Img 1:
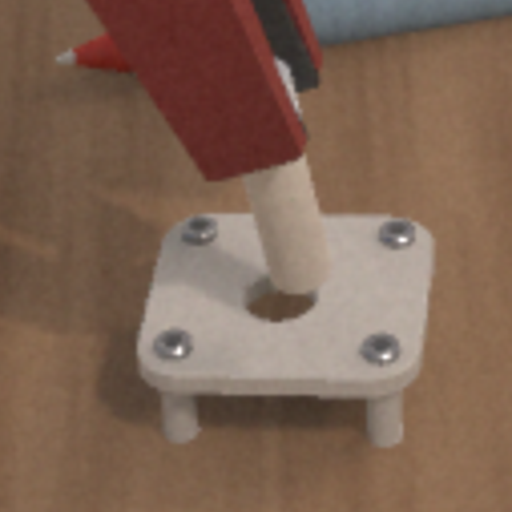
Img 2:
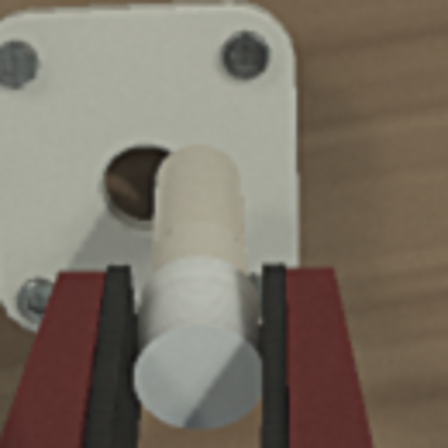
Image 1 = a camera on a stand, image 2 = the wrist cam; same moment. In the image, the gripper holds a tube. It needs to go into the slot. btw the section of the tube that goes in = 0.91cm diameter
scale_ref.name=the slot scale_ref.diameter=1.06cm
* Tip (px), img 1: (302, 275)
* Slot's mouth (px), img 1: (279, 296)
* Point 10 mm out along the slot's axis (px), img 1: (275, 241)
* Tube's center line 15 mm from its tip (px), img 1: (281, 194)
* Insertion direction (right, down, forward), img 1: [0.01, 0.86, 0.51]
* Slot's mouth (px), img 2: (145, 190)
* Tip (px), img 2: (198, 178)
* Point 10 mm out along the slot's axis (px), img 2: (137, 222)
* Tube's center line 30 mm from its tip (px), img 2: (199, 342)
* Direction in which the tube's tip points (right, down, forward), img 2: [-0.04, -0.52, 0.85]
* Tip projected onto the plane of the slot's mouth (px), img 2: (203, 150)
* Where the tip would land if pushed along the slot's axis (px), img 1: (306, 327)
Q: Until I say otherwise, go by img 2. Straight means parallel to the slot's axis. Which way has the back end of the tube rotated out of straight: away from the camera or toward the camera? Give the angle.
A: Away from the camera, 7°
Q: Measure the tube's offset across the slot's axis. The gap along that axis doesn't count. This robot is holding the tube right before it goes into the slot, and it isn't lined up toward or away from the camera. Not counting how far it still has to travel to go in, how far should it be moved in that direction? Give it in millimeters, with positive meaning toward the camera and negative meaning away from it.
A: -6.4 mm
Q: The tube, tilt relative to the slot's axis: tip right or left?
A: Left
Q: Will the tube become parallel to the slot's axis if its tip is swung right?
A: Yes
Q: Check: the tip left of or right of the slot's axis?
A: Right
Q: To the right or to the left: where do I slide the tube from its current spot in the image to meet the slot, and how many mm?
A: To the left, 5.5 mm
